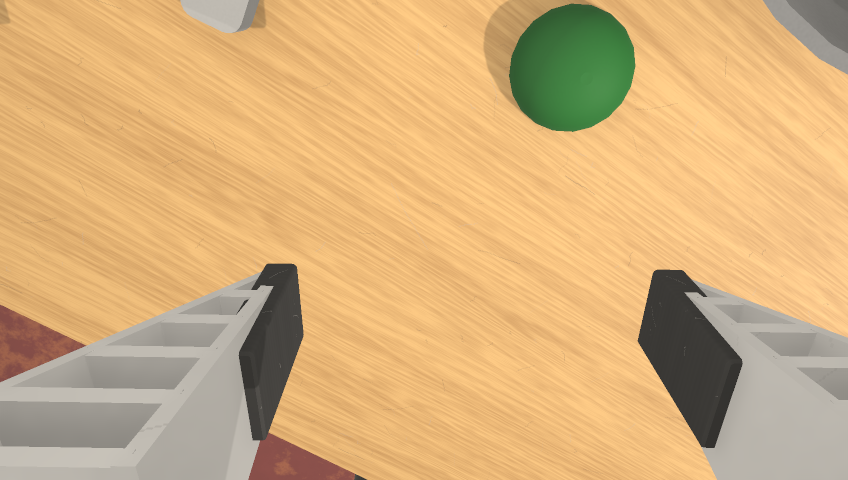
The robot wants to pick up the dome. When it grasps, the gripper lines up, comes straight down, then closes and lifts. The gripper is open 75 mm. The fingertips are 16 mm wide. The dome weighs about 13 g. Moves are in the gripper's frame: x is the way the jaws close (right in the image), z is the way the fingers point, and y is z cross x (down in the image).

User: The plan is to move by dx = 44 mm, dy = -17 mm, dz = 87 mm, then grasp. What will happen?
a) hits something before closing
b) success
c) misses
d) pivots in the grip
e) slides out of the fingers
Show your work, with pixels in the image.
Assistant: Open fingertips: (475, 132) and (686, 136)
Their height above the table: 13 mm
Way in: clear.
The fingers overlap it by 5 mm from their tips.
They meet a corner or a slope.
That's too steep for friction to hold.
Answer: e

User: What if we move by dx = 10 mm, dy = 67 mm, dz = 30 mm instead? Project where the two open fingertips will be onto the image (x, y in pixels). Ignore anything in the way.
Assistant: (370, 430) and (602, 433)

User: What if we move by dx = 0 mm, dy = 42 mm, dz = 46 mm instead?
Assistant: (342, 337) and (567, 340)
